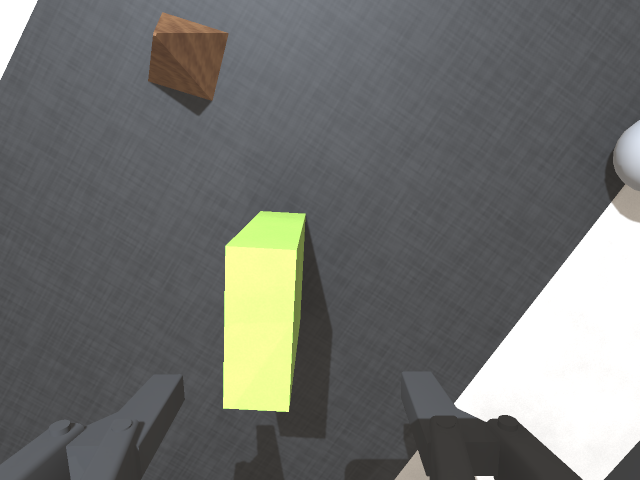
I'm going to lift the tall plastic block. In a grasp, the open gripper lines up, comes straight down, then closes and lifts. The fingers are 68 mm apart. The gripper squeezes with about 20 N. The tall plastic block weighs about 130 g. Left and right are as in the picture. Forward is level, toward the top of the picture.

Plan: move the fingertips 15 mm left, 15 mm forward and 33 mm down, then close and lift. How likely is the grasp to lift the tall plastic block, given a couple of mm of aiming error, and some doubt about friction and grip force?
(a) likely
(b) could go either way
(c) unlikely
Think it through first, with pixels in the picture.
Open fingertips: [167, 306] and [346, 304]
Their height above the table: 81 mm
Way in: clear.
The fingers overlap it by 9 mm from their tips.
Width at the pads: 24 mm
Once gripped, the pads press on it head-on.
Weight: about 130 g
Center of mass: [272, 292], 7 mm horizontally from the middle of where it's gripped
The pads can hold that.
Answer: a

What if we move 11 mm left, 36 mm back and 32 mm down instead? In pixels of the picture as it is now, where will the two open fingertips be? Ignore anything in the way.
[185, 427] and [355, 425]

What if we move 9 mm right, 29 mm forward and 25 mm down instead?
[225, 275] and [417, 272]
